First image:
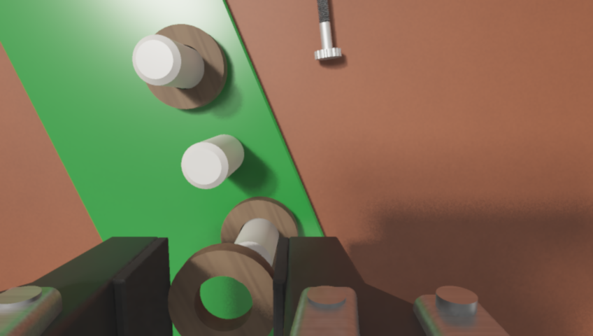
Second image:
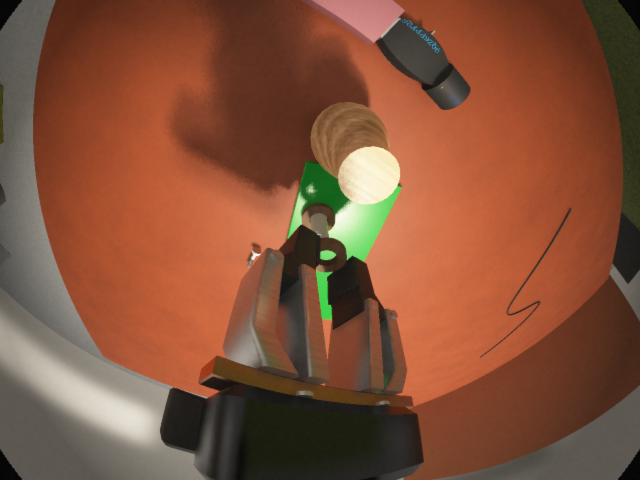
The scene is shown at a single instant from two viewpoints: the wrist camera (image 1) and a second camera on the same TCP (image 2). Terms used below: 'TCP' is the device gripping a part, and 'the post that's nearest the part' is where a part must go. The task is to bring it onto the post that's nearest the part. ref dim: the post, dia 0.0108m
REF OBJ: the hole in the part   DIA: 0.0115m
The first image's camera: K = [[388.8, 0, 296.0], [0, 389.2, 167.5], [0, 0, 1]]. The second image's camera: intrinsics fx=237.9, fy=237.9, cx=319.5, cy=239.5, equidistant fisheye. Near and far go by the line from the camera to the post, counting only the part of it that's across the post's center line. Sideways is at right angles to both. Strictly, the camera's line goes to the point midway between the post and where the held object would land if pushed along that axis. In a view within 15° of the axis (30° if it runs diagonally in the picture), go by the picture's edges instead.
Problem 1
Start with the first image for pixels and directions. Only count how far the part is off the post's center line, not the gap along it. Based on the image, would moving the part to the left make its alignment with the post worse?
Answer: Yes
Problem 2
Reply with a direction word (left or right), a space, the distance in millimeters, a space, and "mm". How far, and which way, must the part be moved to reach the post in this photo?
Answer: right 1.9 mm
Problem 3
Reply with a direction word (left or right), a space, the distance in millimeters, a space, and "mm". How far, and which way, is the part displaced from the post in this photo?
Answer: left 1.9 mm
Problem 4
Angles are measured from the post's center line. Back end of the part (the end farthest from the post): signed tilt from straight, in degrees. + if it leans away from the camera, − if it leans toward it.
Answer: -3°
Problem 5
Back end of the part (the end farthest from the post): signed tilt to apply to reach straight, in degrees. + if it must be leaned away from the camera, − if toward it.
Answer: 3°
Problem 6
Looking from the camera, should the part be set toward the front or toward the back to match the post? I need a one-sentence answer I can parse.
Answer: It should be set toward the front.
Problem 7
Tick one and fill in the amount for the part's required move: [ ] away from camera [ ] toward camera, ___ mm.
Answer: Toward camera, 2.3 mm
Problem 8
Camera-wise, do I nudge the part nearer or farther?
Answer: nearer
